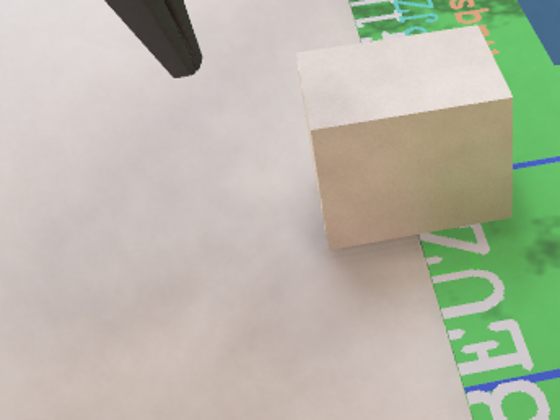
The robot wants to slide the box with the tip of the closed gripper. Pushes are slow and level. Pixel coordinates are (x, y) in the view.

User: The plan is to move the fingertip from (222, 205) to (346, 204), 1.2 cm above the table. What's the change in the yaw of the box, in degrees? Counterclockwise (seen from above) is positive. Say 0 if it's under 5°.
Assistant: 10

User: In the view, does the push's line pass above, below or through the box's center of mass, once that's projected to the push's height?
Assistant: Below it

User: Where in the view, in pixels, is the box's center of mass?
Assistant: (404, 135)

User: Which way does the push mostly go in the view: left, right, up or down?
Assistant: right
